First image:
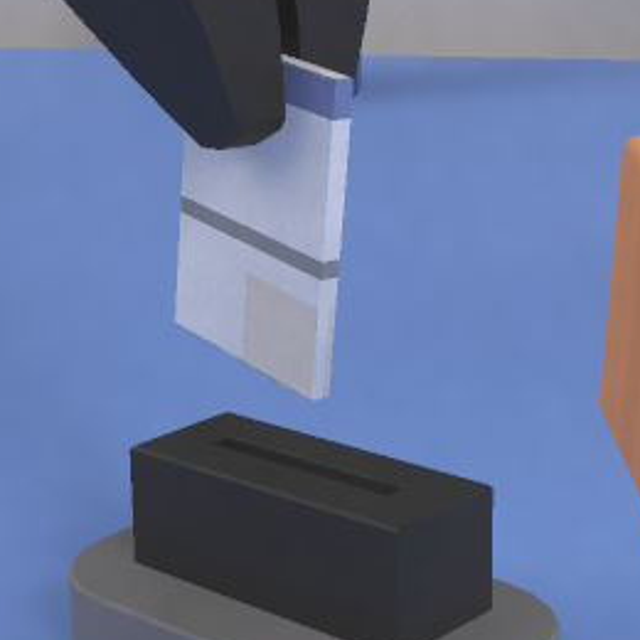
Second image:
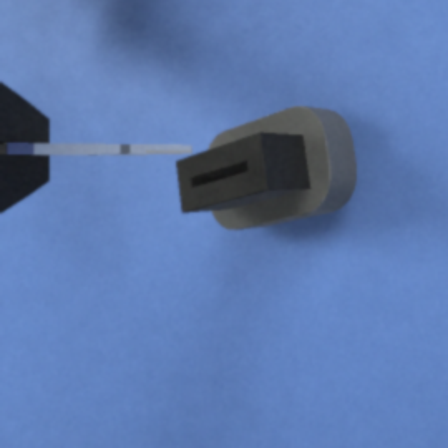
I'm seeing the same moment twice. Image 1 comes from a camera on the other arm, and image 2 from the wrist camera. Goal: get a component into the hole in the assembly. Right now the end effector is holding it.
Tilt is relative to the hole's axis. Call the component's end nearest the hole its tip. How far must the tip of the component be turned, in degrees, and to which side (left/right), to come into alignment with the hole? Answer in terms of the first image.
5 degrees, right
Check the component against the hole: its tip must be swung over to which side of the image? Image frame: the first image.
Right
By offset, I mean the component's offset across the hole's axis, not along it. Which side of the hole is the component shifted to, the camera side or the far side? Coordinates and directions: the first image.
The camera side, 3 mm.
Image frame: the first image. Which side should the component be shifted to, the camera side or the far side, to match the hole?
The far side, 3 mm.
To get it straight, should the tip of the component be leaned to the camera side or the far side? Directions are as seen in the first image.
Lean it 5° to the camera side.
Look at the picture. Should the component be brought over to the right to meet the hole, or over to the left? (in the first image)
right
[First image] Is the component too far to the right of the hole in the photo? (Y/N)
N
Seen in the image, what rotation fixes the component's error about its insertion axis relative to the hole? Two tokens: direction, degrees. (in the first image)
anticlockwise 11
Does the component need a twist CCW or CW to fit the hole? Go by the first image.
It needs an 11° twist CCW.
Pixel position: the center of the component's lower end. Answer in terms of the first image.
(248, 359)
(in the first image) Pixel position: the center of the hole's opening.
(304, 464)
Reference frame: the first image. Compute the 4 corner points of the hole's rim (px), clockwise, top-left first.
(211, 442), (228, 436), (404, 487), (387, 495)
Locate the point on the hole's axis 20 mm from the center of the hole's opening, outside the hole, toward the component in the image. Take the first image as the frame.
(300, 281)
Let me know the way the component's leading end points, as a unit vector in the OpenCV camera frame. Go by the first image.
[-0.05, 0.94, 0.33]
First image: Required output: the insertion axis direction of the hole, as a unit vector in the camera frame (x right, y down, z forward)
[0.03, 0.97, 0.25]
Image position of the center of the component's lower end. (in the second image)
(169, 150)
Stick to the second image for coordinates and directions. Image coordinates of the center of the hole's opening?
(217, 174)
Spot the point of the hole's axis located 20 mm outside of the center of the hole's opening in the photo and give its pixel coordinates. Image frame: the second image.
(135, 176)
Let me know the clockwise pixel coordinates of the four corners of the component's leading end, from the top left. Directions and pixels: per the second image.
(148, 146), (192, 144), (192, 153), (148, 154)
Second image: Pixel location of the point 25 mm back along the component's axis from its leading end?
(35, 149)
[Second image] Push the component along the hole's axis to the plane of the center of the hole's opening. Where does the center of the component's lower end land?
(219, 151)
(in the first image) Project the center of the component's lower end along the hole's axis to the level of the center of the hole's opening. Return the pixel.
(251, 476)
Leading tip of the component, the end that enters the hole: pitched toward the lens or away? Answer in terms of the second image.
Toward the lens
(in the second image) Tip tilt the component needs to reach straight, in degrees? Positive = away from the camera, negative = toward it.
+7°
